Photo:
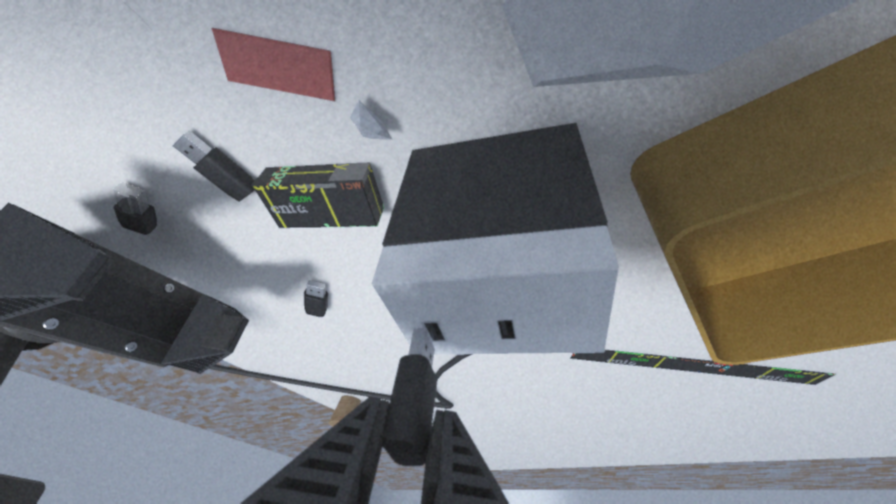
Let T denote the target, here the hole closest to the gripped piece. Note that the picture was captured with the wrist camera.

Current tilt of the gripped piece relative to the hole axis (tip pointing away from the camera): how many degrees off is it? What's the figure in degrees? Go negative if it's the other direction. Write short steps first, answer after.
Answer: Tip at (424, 338)
30 mm back along its center line: (409, 425)
If it were straight, that would be at (409, 432)
The difference has a component of 5.0 px nearer to the camera
At about 1.02 px/mm, that's 5.0 / 1.02 = 4.9 mm
Its tail end leans asin(4.9 / 30) = 9° that way, so its tip points further from the camera
=> 9

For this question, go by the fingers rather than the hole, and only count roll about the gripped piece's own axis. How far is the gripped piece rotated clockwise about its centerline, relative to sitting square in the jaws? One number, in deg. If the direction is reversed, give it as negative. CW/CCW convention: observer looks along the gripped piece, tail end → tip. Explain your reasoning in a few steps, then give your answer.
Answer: Across its tip, its midline runs from (418, 339) to (430, 338)
Square in the fingers, that would run from (418, 337) to (430, 340)
So it's rolled about 23° anticlockwise
=> -23

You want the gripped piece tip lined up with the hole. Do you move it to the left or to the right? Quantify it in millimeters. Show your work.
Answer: Tip at (424, 338), hole at (434, 331)
Gap along the axis ≈ 4.0 mm
Pushed straight in, it lands at (426, 328)
Its miss has a component of 9.1 px to the left
Scale that way ≈ 2.79 px/mm
Offset = 9.1 / 2.79 = 3.3 mm
=> Right, 3.3 mm

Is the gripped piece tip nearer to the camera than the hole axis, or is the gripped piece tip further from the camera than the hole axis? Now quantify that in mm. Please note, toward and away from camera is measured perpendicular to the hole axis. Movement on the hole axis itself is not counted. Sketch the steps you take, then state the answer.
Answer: Tip at (424, 338), hole at (434, 331)
Gap along the axis ≈ 4.0 mm
Pushed straight in, it lands at (426, 328)
Its miss has a component of 1.8 px nearer to the camera
Scale that way ≈ 1.41 px/mm
Offset = 1.8 / 1.41 = 1.3 mm
=> Nearer, 1.3 mm

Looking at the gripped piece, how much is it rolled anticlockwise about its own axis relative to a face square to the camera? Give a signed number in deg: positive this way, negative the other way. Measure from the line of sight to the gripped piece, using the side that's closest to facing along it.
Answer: 23

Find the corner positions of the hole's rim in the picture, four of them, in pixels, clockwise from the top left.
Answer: (423, 322), (437, 322), (445, 340), (432, 340)

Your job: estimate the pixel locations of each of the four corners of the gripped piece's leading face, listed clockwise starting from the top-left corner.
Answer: (413, 328), (425, 327), (435, 349), (423, 350)

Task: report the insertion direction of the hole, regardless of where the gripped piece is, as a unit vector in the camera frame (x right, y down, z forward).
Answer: [0.11, -0.73, 0.68]
